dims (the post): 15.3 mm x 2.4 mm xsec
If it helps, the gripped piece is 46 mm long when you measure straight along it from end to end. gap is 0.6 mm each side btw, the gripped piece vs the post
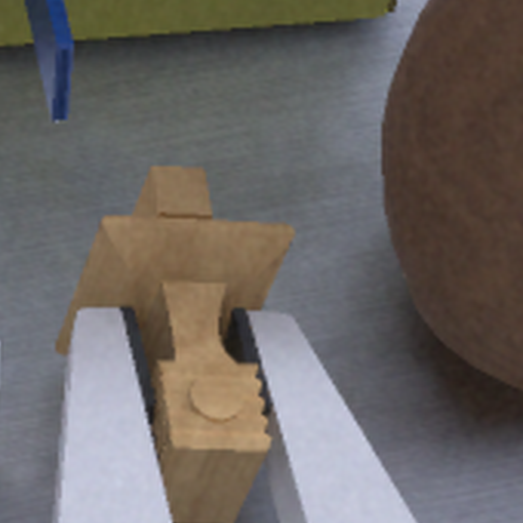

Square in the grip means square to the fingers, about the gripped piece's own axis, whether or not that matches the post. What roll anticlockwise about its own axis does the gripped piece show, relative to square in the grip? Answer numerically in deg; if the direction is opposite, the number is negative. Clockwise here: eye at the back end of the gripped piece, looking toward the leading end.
-3
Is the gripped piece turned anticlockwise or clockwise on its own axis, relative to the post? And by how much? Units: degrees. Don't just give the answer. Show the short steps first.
Across its leading end, its midline runs from (133, 210) to (187, 212)
Matched to the post, that would run from (132, 212) to (187, 210)
So it's rolled about 9° clockwise
Final answer: 9° clockwise
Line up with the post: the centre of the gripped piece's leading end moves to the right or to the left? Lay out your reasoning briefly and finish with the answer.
Leading end at (160, 211), post at (63, 85)
Gap along the axis ≈ 26.1 mm
Pushed straight on, it lands at (127, 83)
Its miss has a component of 63.3 px to the right
Scale that way ≈ 6.93 px/mm
Offset = 63.3 / 6.93 = 9.1 mm
Final answer: left
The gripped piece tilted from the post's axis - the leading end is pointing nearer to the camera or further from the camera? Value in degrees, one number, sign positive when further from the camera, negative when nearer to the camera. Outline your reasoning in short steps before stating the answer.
If it were straight, the gripped piece would be seen about 47° from end-on
It's seen about 53° from end-on
Its back end leans 53 - 47 = 6° further from the camera, so its leading end points nearer to the camera
Final answer: -6
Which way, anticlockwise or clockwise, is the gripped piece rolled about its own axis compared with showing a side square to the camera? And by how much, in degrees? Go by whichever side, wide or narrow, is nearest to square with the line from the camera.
19° clockwise
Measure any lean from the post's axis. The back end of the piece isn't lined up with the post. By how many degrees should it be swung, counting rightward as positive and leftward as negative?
+4°
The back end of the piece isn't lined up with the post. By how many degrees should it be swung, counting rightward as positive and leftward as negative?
+4°
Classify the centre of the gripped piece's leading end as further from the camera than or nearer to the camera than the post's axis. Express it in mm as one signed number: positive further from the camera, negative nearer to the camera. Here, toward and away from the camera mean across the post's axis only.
2.8
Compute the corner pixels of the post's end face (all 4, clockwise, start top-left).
(61, 49), (69, 48), (64, 120), (56, 120)
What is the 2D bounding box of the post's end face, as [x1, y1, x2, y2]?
[56, 48, 69, 120]
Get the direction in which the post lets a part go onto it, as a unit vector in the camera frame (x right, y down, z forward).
[-0.13, -0.72, 0.68]
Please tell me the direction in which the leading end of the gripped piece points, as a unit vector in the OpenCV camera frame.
[-0.08, -0.80, 0.60]
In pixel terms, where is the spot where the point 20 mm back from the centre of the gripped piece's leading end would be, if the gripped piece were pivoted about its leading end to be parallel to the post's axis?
(186, 315)
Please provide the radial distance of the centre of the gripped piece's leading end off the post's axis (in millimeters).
9.6
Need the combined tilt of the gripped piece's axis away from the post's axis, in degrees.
7
